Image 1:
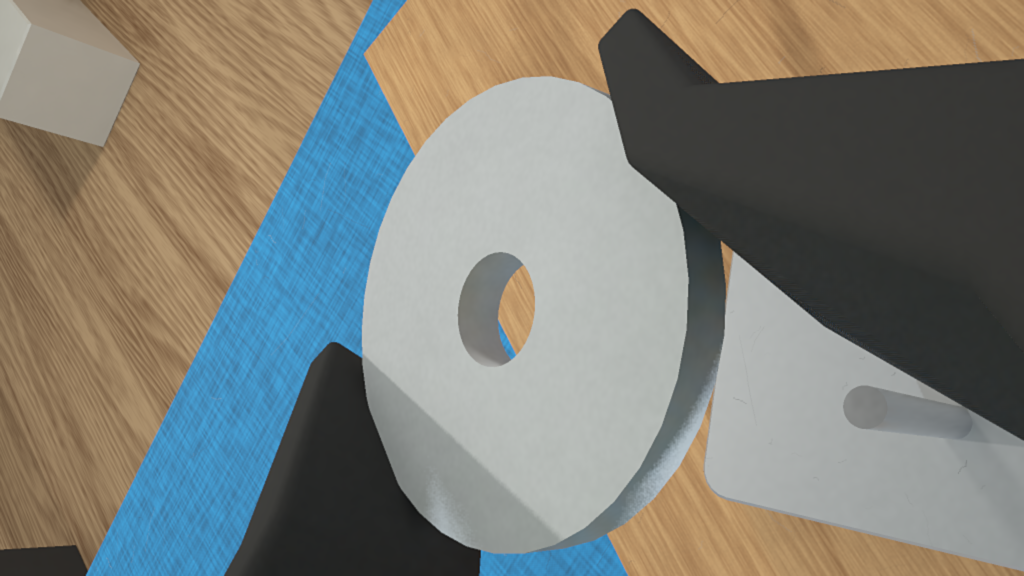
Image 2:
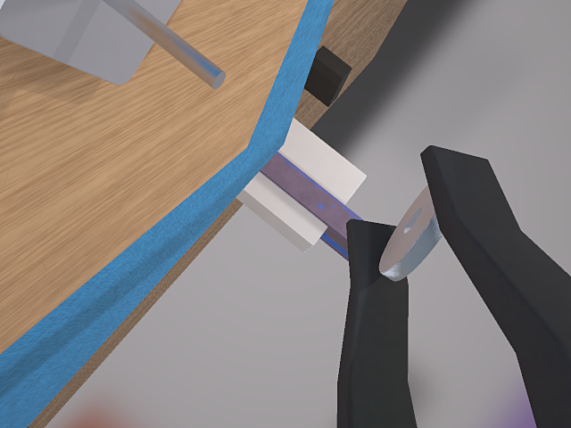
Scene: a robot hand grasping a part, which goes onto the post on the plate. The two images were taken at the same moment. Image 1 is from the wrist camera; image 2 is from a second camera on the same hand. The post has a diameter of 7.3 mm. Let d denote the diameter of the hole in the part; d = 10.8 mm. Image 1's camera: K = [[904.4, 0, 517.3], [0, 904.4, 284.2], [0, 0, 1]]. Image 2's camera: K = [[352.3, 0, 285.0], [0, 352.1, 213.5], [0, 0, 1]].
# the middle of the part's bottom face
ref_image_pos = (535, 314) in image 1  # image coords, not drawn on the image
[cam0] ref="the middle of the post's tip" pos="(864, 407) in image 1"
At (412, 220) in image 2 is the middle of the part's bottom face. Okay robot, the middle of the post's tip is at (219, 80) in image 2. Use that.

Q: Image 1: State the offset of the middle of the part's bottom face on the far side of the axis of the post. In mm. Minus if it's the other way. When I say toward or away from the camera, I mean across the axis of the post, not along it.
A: +4.0
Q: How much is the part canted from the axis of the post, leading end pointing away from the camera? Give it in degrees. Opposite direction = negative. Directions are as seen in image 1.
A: -7
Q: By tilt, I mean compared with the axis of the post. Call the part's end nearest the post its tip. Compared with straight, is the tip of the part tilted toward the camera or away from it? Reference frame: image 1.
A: The tip is tilted 7° toward the camera.
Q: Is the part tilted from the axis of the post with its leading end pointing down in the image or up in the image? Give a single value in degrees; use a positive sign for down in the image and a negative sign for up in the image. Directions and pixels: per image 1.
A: -3
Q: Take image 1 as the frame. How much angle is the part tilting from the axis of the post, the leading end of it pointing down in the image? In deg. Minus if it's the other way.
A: -3
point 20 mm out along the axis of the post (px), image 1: (820, 399)
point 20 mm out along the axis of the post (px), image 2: (262, 114)
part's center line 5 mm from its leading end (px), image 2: (425, 228)
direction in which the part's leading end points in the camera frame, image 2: [-0.84, -0.53, 0.11]
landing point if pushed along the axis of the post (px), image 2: (228, 74)
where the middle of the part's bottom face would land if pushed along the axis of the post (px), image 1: (844, 382)
